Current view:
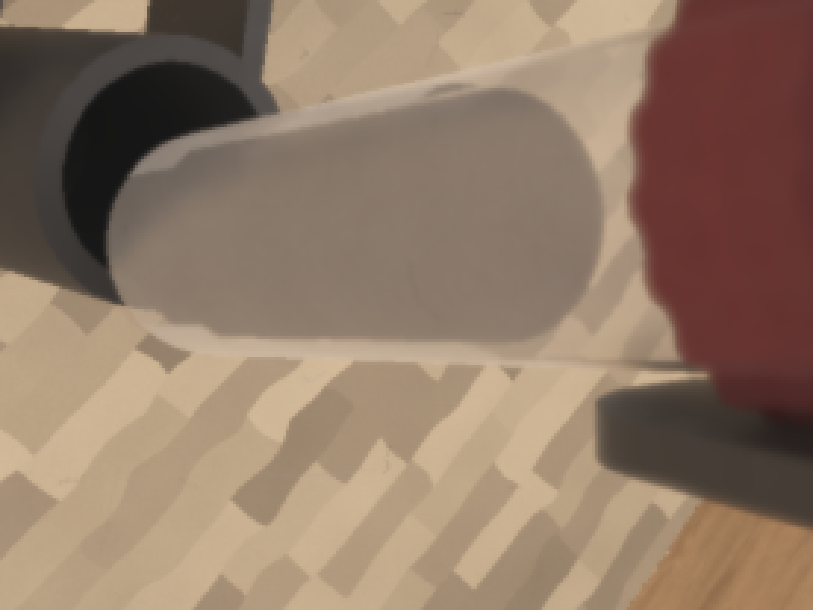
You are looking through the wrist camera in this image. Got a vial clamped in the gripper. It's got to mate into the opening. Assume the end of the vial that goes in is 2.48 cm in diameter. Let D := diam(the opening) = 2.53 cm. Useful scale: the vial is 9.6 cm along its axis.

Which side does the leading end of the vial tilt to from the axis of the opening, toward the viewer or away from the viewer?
away

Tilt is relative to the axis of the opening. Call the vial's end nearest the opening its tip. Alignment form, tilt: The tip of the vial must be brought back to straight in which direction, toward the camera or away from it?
The tip must be brought back 9° toward the camera.

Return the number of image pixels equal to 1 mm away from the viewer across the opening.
8.1

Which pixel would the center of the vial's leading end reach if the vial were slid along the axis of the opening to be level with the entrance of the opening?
(193, 237)

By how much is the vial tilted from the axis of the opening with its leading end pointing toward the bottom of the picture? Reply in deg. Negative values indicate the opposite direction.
9

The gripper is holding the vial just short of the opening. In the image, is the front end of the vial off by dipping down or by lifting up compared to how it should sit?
down

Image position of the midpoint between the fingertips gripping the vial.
(652, 180)

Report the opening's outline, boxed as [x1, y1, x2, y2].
[62, 61, 269, 285]

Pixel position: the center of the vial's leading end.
(216, 242)

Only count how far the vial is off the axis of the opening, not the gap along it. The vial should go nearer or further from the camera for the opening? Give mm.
Nearer, 4.4 mm.

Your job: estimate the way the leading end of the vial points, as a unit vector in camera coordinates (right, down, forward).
[-0.71, 0.09, 0.70]

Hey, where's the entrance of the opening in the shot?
(173, 173)
